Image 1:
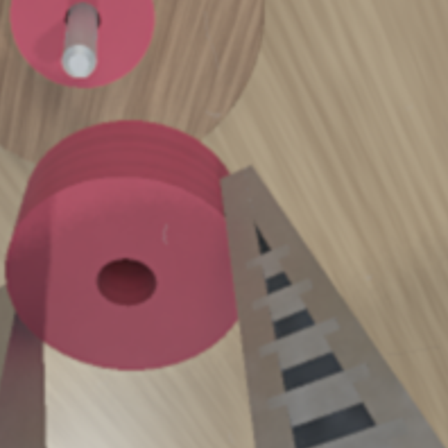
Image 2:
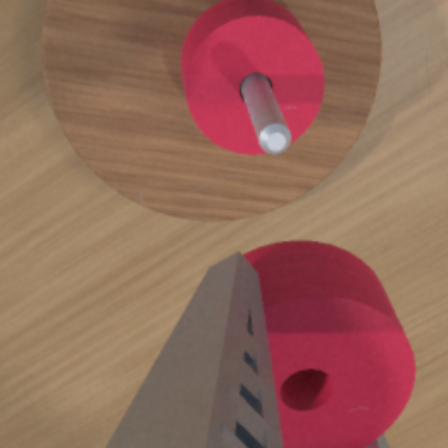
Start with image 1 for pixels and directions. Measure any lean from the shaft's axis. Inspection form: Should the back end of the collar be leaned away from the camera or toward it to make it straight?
The back end should be leaned 2° toward the camera.

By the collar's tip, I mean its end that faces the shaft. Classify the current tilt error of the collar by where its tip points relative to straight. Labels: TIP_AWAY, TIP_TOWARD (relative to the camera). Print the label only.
TIP_TOWARD

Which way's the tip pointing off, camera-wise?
Toward the camera.

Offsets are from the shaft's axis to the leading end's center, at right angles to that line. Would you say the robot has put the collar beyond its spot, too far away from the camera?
Yes

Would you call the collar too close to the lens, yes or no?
No

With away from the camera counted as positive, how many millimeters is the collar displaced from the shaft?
5 mm

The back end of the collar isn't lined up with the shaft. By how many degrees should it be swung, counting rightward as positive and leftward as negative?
+4°

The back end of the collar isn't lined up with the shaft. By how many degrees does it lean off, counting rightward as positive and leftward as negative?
-4°

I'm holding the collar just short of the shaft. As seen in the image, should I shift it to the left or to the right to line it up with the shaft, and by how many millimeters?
To the left, 9 mm

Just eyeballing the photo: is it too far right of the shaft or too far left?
It's too far right.
